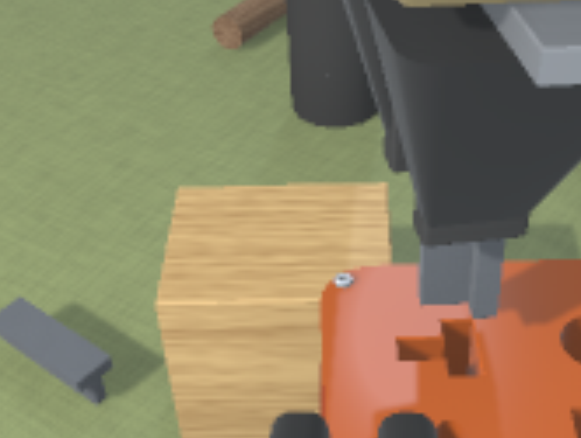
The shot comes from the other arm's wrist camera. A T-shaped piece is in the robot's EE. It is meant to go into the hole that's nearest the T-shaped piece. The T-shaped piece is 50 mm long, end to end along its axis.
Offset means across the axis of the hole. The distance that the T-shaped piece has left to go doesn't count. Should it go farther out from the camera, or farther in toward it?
Farther in toward the camera, 6.1 mm.
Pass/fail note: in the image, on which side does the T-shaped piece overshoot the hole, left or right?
Right
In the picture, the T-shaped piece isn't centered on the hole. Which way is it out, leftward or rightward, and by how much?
Rightward, 2.8 mm
